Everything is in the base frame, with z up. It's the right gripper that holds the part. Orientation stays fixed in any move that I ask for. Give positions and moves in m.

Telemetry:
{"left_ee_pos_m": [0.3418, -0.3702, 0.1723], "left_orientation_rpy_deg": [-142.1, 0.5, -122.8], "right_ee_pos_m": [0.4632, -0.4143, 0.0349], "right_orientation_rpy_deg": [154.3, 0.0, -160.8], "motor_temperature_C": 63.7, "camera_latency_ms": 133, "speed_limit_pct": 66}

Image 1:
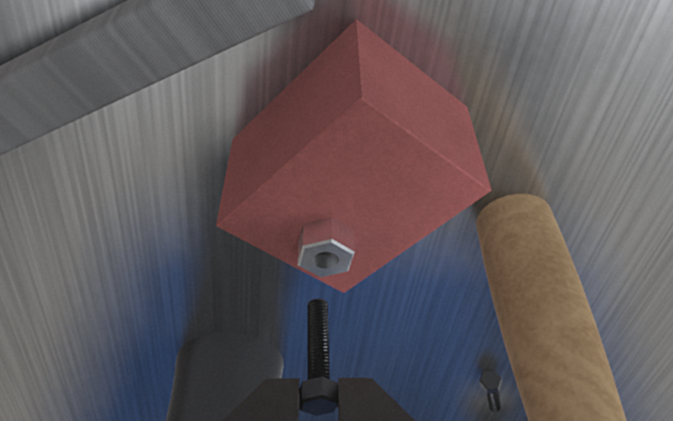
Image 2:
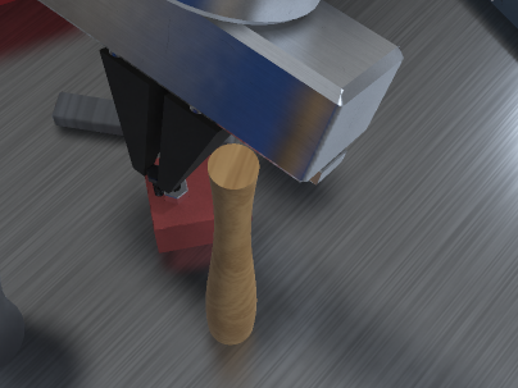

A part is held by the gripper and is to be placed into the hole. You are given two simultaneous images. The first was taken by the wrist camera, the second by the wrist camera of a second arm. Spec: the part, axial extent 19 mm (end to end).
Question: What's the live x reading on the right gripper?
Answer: 0.4632 m
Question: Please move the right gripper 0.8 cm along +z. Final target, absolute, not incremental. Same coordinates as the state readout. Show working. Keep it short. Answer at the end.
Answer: Now at [0.4632, -0.4143, 0.0349]
Move by [0.0000, 0.0000, 0.0080]
x: 0.4632 + 0.0000 = 0.4632
y: -0.4143 + 0.0000 = -0.4143
z: 0.0349 + 0.0080 = 0.0429
Answer: [0.4632, -0.4143, 0.0429]
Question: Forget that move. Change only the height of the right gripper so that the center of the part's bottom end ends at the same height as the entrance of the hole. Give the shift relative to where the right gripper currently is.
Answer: [0.0000, 0.0000, -0.0043]
